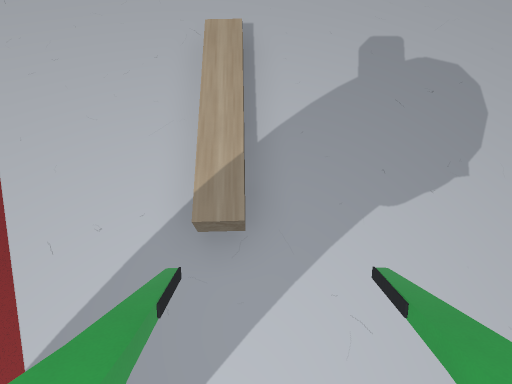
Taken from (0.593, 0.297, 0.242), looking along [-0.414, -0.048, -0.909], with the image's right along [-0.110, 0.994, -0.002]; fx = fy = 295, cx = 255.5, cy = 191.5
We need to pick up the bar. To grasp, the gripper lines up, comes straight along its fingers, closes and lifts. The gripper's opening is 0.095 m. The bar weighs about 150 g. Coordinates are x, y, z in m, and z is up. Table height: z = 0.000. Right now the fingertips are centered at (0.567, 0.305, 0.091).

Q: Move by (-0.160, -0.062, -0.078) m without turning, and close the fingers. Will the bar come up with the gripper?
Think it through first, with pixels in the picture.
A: Open fingertips: (173, 111) and (270, 111)
Their height above the table: 0.013 m
Way in: clear.
The fingers overlap it by 0.018 m from their tips.
Width at the pads: 0.040 m
Once gripped, the pads press on it head-on.
Weight: about 150 g
Center of mass: (222, 111)
The pads can hold that.
Answer: Yes.
